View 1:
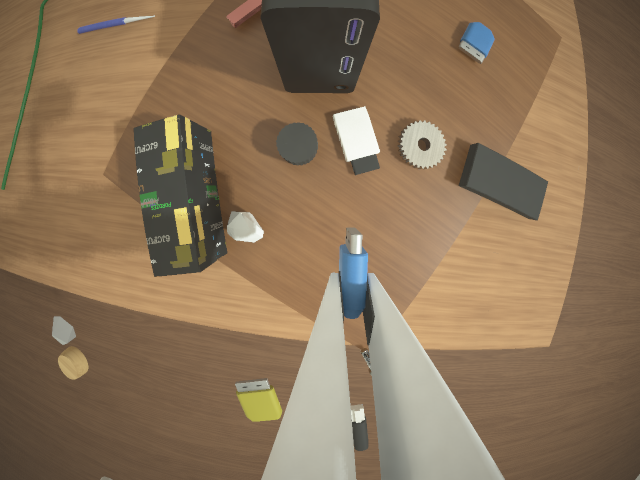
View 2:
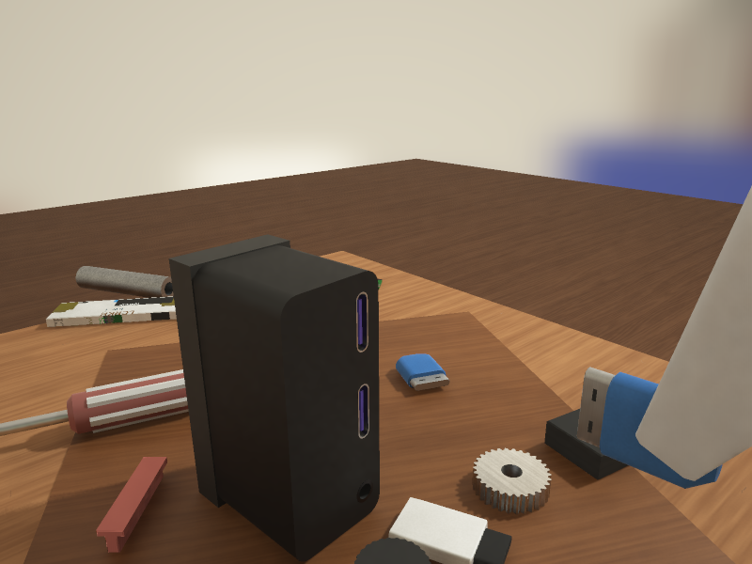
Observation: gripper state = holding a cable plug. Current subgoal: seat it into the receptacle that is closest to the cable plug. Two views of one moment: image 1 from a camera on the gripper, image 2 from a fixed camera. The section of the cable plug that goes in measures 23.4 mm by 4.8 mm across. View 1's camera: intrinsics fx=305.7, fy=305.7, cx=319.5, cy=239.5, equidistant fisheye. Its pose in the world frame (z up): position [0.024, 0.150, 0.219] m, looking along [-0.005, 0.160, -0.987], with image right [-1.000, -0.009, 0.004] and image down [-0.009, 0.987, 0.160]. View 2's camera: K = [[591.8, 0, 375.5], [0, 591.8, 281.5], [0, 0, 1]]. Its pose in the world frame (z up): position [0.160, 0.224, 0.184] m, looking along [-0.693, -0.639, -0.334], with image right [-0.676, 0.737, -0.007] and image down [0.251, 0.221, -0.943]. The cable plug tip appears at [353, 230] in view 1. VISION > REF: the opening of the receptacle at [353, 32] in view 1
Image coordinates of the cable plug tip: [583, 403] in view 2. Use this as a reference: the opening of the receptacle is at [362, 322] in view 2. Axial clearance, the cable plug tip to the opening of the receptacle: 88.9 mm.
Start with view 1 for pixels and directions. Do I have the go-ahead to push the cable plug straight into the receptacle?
Yes. It's lined up and straight, so slide it straight in.
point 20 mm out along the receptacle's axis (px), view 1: [354, 71]
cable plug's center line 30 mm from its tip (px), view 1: [351, 298]
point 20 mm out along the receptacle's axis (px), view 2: [401, 337]
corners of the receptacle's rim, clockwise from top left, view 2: [357, 296], [366, 292], [367, 347], [358, 352]
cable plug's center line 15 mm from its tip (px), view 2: [636, 422]
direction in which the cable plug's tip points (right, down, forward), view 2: [-0.73, -0.22, 0.64]
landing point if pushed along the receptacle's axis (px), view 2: [362, 322]
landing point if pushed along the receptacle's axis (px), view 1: [353, 32]
